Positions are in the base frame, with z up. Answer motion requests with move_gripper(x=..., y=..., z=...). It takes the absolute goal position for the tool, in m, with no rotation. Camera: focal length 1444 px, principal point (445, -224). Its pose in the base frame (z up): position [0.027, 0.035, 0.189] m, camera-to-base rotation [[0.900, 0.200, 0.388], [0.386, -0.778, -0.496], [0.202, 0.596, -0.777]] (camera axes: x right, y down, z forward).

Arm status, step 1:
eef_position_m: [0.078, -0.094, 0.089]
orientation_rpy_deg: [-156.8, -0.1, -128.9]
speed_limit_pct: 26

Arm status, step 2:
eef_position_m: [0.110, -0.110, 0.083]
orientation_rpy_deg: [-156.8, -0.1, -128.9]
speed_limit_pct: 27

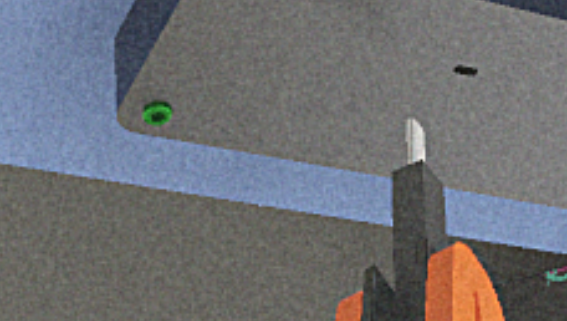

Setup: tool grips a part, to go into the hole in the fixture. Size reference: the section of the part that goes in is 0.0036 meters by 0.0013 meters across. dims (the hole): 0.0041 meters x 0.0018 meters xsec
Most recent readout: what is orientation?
[-156.8, -0.1, -128.9]
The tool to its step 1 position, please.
move_gripper(x=0.078, y=-0.094, z=0.089)
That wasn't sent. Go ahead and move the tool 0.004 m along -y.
move_gripper(x=0.110, y=-0.114, z=0.083)
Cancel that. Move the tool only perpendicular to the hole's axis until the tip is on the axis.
move_gripper(x=0.119, y=-0.107, z=0.083)
